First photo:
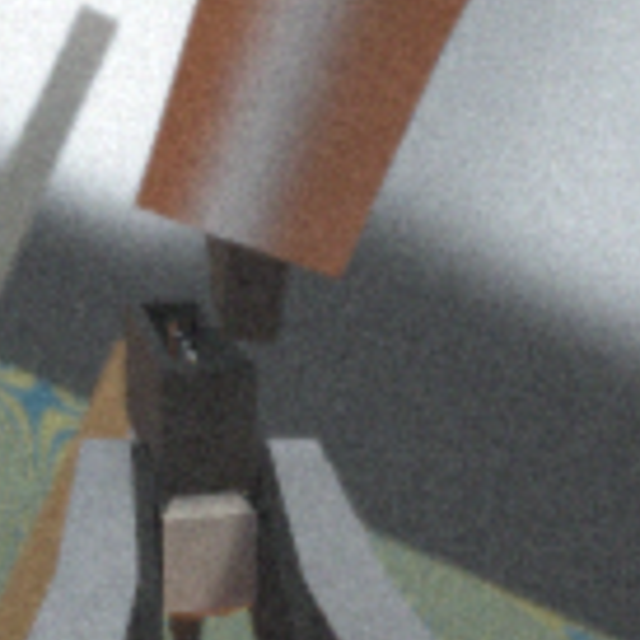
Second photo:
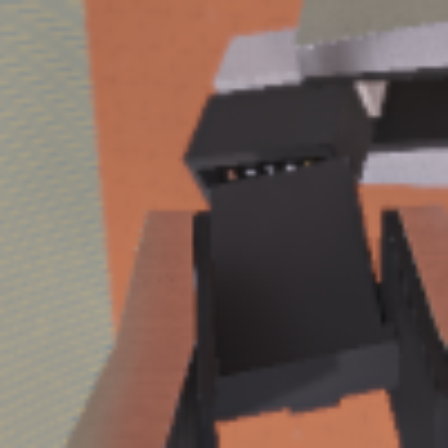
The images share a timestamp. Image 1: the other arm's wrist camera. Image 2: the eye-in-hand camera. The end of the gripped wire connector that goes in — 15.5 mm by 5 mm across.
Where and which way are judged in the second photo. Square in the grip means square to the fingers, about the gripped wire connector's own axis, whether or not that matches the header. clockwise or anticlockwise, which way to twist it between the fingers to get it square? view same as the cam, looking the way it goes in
clockwise
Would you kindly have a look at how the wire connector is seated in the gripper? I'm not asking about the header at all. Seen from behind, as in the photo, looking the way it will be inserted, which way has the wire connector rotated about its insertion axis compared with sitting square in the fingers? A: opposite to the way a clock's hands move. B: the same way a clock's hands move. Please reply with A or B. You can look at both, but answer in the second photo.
A
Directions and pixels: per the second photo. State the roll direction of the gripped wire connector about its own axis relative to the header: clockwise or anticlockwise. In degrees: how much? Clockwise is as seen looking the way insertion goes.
8° clockwise
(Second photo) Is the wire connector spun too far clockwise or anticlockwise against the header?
clockwise
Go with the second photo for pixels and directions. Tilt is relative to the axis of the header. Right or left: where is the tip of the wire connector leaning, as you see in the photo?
left
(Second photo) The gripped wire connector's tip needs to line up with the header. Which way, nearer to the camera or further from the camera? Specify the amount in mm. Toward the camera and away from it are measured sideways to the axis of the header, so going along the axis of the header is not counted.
5.8 mm further
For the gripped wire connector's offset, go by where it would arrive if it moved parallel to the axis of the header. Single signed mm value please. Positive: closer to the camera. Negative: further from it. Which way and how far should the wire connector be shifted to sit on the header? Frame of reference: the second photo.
-5.8
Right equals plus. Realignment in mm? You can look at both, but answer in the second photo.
-1.9 mm
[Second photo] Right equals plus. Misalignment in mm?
1.9 mm
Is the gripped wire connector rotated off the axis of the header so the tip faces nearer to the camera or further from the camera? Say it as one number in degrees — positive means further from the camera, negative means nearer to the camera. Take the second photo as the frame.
13
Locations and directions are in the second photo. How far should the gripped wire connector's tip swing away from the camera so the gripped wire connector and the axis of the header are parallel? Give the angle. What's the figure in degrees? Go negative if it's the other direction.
-13
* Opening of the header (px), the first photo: x=185, y=329
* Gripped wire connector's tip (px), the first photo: x=238, y=286
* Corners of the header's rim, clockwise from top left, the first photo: x=139, y=303, x=195, y=299, x=237, y=359, x=174, y=363
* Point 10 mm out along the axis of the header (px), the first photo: x=185, y=222
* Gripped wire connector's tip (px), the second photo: x=282, y=188
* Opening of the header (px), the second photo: x=267, y=180
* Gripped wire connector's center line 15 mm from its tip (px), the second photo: x=294, y=290
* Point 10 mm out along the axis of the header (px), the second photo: x=243, y=248
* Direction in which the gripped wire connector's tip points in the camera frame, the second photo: [-0.03, -0.45, 0.89]
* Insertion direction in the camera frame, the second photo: [0.28, -0.56, 0.78]
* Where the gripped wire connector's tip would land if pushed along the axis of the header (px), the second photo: x=294, y=152
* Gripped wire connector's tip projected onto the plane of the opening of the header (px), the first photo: x=238, y=345
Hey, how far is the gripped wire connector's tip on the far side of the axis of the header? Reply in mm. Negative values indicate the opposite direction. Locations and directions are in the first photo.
-3.8
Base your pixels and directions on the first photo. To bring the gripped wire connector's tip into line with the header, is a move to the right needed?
No
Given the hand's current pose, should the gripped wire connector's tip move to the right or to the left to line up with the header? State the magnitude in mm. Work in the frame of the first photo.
4.7 mm left
